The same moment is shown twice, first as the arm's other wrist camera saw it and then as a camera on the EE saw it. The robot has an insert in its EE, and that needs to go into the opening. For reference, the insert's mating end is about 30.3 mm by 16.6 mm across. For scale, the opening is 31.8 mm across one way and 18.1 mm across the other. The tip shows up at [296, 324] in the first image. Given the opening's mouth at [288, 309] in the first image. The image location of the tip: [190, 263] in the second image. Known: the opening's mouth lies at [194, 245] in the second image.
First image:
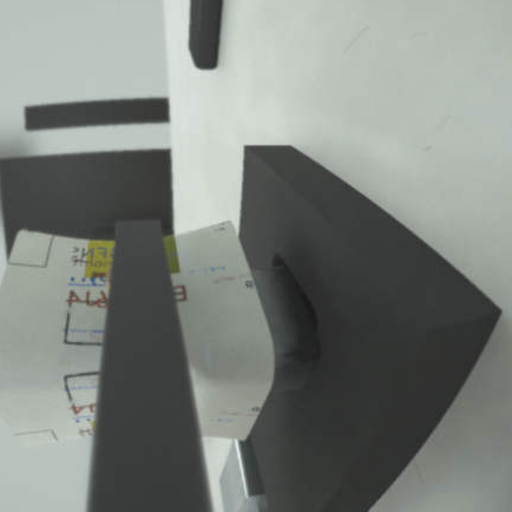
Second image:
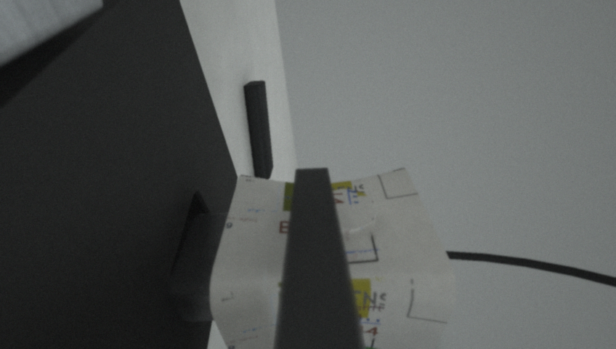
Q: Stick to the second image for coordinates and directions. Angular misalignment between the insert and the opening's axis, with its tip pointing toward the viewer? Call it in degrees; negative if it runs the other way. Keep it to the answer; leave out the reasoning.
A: 0
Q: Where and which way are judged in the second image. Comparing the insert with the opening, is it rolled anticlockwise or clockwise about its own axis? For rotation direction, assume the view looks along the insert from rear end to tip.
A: Clockwise
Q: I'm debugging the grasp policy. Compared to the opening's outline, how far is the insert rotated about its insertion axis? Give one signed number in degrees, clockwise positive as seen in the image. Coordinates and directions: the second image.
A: 12°
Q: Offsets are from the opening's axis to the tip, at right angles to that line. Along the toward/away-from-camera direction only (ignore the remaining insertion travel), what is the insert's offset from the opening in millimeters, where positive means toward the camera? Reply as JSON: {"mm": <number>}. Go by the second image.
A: {"mm": 3}
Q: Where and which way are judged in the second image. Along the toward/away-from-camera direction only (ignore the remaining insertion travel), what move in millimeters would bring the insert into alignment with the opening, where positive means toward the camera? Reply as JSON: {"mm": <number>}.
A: {"mm": -3}
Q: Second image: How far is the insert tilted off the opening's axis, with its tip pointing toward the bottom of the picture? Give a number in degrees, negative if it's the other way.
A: 0
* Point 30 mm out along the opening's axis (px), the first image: [177, 318]
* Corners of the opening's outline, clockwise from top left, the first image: [275, 251], [318, 319], [301, 375], [267, 302]
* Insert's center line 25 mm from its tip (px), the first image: [200, 333]
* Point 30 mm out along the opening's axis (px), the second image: [287, 241]
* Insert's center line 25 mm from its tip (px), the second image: [270, 260]
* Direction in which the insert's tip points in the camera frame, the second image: [-1.00, 0.04, 0.01]
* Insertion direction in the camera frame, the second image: [-1.00, 0.04, 0.01]
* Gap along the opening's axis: 0 mm
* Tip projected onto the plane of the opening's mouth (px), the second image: [189, 263]
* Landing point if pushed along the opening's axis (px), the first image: [296, 324]
